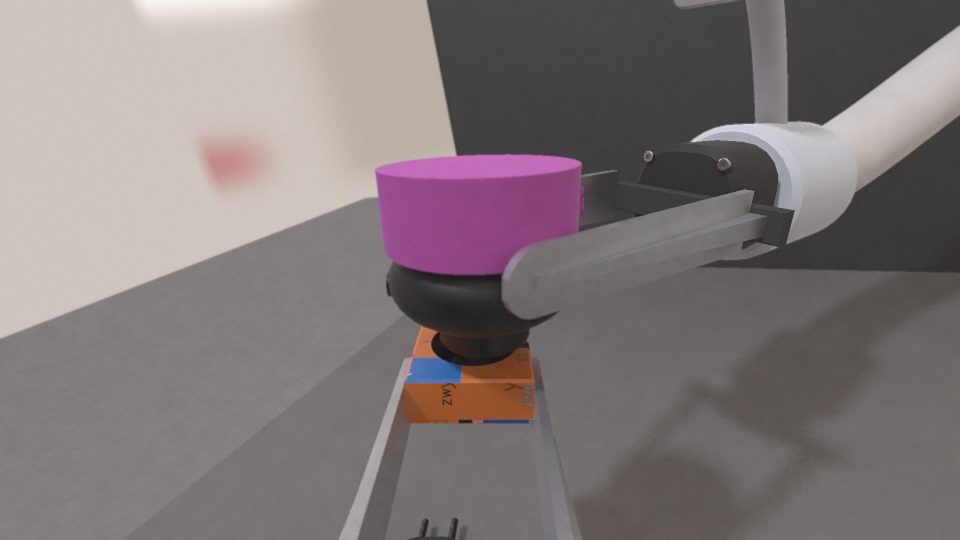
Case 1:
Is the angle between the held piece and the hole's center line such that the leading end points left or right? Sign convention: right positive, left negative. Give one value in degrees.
2
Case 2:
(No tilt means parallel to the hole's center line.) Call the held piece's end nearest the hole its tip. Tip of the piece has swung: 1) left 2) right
2
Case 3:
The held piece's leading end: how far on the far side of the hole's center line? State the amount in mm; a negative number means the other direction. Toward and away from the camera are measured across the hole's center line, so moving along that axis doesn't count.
-5.6
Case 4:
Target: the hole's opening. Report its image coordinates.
[474, 341]
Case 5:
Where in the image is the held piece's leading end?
[484, 334]
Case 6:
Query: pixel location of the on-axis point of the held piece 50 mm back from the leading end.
[479, 183]
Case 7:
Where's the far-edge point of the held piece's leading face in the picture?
[484, 315]
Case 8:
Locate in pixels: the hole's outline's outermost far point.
[474, 320]
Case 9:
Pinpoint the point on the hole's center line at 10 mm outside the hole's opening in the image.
[474, 315]
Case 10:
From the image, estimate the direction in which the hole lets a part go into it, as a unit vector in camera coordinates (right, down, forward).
[0.00, 0.93, 0.36]
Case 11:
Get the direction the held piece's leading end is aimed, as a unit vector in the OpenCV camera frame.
[0.03, 0.94, 0.34]
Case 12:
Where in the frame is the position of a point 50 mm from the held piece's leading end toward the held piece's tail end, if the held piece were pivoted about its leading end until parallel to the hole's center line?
[483, 183]
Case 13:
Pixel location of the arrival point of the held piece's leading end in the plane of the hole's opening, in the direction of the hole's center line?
[484, 349]
